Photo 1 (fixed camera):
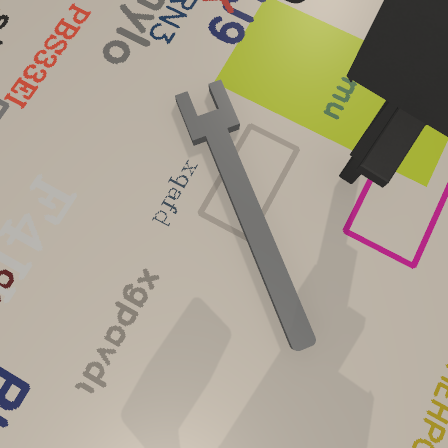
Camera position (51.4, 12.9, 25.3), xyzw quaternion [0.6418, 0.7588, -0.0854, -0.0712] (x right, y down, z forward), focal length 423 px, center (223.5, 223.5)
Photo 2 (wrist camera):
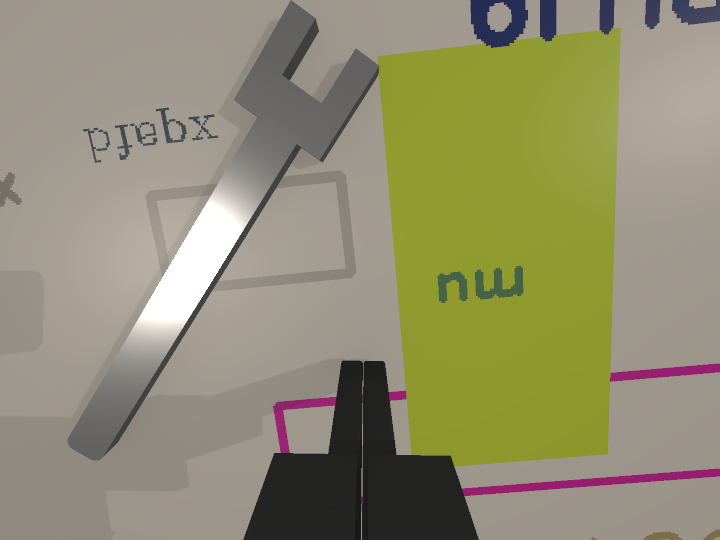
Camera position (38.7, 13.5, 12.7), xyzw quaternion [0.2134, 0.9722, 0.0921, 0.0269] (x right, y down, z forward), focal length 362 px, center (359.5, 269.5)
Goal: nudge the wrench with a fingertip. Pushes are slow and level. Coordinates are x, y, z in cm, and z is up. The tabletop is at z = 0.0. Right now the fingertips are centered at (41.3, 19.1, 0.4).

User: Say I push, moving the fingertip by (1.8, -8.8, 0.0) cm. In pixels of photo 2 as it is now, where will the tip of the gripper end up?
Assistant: (201, 164)

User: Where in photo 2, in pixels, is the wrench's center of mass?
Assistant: (210, 247)

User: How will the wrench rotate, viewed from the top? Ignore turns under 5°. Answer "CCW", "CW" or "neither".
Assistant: CCW
